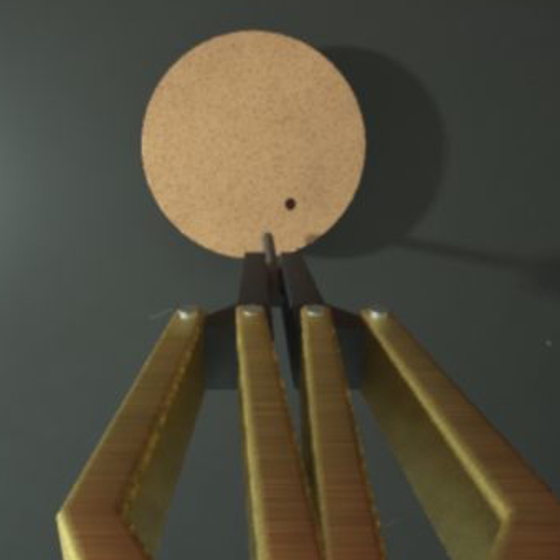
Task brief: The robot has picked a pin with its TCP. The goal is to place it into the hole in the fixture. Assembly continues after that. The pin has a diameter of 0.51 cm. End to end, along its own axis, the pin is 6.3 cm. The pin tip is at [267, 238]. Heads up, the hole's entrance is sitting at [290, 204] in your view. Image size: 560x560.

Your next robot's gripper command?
Swing the pin's rear end 12 deg toward the top of the picture, pivoting on its tip. Move the pin 11.4 mm to the right and 14.5 mm toward the top of the picture. Then slide it straight in.
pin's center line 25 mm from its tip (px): [270, 257]
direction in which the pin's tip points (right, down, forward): [0.00, -0.32, 0.95]
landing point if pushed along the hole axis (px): [265, 235]
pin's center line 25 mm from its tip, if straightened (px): [271, 244]
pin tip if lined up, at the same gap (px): [293, 204]
